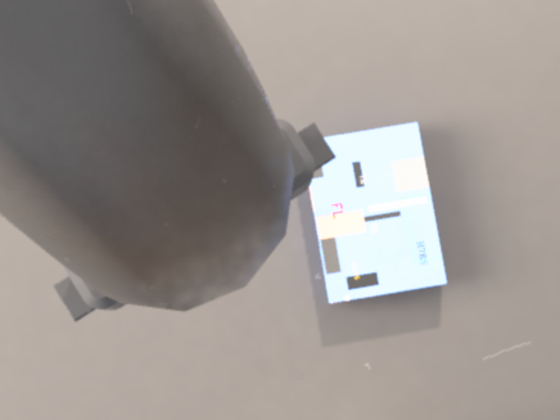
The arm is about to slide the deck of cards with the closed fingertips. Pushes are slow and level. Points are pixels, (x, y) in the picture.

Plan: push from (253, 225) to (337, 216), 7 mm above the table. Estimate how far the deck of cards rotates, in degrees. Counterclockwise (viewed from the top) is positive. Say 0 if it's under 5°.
0
